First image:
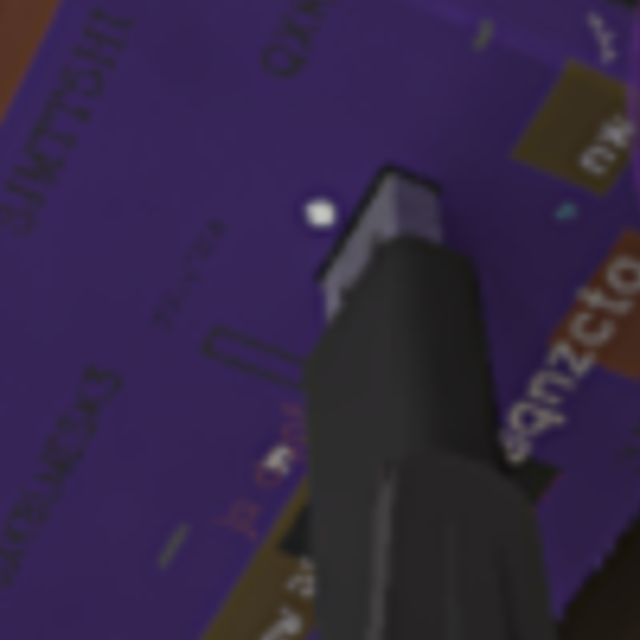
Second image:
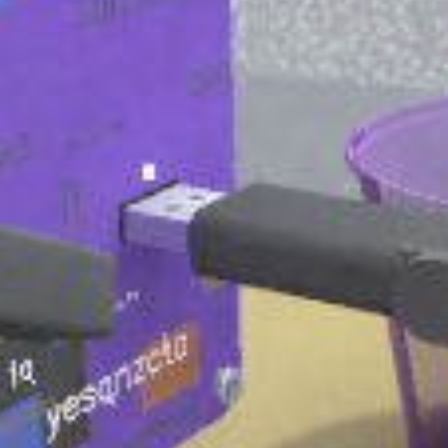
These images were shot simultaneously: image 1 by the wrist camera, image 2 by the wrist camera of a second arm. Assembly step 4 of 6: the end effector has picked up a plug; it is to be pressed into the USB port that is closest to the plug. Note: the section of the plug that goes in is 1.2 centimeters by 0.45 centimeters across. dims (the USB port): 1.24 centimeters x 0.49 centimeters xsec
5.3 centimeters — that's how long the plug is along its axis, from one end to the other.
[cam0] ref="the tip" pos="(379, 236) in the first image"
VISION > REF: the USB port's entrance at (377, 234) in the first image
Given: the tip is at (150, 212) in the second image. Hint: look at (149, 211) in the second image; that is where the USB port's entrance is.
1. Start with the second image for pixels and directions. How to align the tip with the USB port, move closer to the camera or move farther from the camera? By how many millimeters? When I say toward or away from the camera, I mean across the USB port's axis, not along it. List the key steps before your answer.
The second image: tip at (150, 212), USB port at (149, 211)
The first image: tip at (379, 236), USB port at (377, 234)
Let g be the gap along the axis, d the offset away from the second image's camera, and s the offset downward in the second image
s ≈ 0.1 mm
In the second image it looks 0.2 mm out along the axis: 0.81 g + 0.58 d = 0.2
In the first image it looks 0.1 mm out along the axis: 0.56 g - 0.47 d + 0.68 s = 0.1
Solving: g = 0.2 mm, d = 0.1 mm
Final answer: 0.1 mm closer

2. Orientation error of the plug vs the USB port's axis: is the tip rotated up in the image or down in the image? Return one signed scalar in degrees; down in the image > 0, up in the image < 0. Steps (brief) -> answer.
Tip at (150, 212)
30 mm back along its center line: (344, 251)
If it were straight, that would be at (344, 251)
The difference has a component of 0.0 px up in the image
At about 8.19 px/mm, that's 0.0 / 8.19 = 0.0 mm
Its rear end leans asin(0.0 / 30) = 0° that way
Final answer: 0

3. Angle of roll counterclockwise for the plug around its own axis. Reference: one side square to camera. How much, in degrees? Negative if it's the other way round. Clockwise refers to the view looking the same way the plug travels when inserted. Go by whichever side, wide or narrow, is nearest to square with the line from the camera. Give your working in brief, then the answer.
Across its tip, its midline runs from (150, 195) to (151, 228)
Square to the camera, that would run from (154, 195) to (147, 229)
So it's rolled about 23° counterclockwise
Final answer: 23
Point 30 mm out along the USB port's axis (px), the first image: (400, 463)
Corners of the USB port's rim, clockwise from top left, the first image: (386, 166), (438, 188), (368, 299), (317, 279)
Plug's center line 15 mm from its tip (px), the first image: (390, 343)
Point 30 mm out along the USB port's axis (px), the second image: (343, 249)
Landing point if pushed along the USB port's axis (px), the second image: (150, 212)
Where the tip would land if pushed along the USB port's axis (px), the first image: (379, 234)
